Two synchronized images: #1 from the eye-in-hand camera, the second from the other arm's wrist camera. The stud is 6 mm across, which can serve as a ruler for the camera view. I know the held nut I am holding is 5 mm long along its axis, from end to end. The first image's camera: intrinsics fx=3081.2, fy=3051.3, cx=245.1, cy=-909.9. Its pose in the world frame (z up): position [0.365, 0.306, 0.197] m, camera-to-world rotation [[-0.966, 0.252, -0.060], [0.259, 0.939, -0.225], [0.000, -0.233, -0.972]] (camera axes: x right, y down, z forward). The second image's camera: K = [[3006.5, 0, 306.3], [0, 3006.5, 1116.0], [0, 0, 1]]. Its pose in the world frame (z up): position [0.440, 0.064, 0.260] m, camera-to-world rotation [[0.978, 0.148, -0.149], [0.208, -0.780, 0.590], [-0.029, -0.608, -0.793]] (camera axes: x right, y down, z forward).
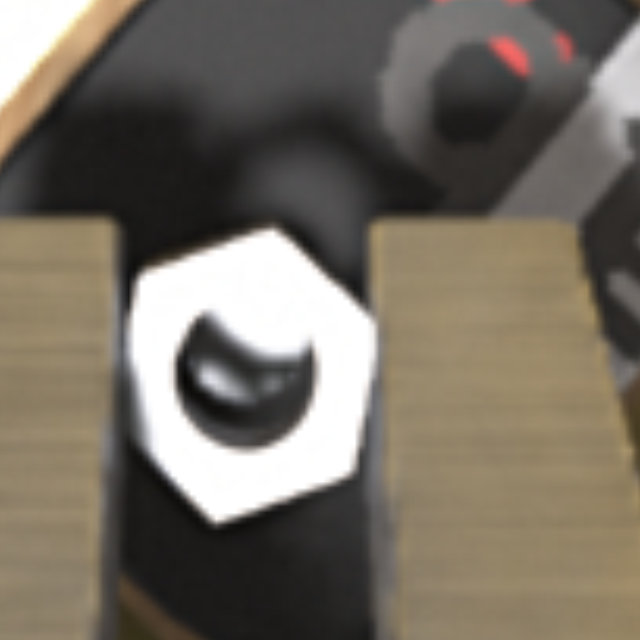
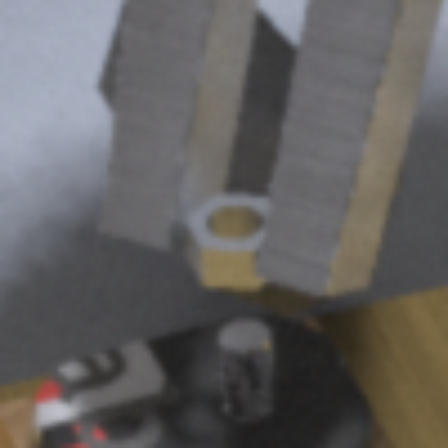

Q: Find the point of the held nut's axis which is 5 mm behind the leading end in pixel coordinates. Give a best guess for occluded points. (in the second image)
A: (234, 223)
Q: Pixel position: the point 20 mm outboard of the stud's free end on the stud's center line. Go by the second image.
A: (236, 181)
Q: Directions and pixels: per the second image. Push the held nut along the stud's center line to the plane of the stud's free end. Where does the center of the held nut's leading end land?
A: (241, 339)
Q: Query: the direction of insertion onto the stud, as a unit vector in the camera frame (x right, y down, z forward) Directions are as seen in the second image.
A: [0.03, 0.61, 0.79]
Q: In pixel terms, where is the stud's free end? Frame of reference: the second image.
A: (244, 335)
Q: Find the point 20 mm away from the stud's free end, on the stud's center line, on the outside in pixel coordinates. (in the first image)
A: (245, 416)
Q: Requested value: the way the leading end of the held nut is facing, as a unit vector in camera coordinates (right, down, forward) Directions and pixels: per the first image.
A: [0.00, 0.23, 0.97]
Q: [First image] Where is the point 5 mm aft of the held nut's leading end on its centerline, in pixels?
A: (245, 373)
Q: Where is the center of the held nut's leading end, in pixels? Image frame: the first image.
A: (245, 352)
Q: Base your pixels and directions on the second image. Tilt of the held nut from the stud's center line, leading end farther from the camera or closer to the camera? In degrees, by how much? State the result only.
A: 0 degrees
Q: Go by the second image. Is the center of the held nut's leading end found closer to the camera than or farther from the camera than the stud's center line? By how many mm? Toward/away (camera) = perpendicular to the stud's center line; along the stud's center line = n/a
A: Closer, 0.7 mm
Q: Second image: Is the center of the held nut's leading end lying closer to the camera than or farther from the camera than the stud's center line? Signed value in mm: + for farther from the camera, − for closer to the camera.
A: -0.7
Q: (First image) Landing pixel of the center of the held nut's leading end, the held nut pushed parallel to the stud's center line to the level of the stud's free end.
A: (245, 314)
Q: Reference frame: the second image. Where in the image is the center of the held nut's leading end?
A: (237, 262)
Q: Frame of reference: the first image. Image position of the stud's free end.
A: (245, 333)
